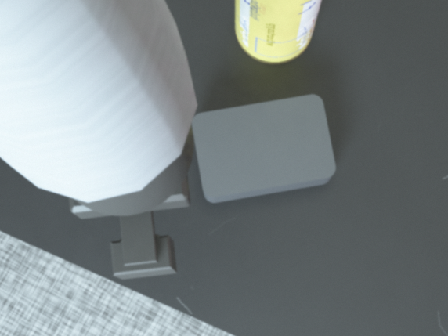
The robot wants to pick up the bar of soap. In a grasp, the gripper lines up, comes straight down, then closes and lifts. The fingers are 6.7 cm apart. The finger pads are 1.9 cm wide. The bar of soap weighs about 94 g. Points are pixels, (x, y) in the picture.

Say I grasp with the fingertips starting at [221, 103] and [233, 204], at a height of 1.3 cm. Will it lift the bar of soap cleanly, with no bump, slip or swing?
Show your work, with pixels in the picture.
Way in: clear.
The fingers overlap it by 1.2 cm from their tips.
Width at the pads: 5.5 cm
Once gripped, the pads press on it head-on.
Weight: about 94 g
Center of mass: [262, 149], 2.3 cm horizontally from the middle of where it's gripped
The pads can hold that.
Answer: Yes.
